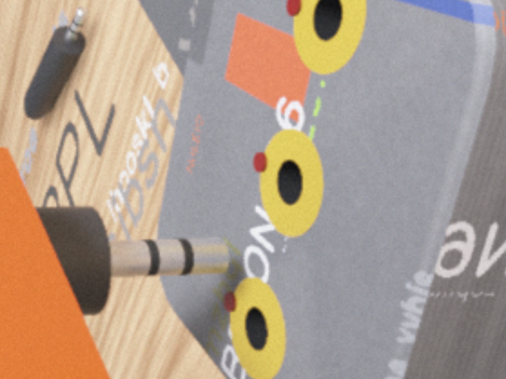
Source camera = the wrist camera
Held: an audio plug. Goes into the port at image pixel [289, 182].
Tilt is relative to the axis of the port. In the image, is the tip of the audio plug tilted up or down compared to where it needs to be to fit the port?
up
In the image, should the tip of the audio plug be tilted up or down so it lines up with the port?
down
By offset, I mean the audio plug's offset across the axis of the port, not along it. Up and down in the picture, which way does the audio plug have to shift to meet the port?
Up
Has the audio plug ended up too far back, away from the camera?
Yes
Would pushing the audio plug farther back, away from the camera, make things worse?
Yes
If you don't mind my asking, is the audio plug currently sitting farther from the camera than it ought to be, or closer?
farther
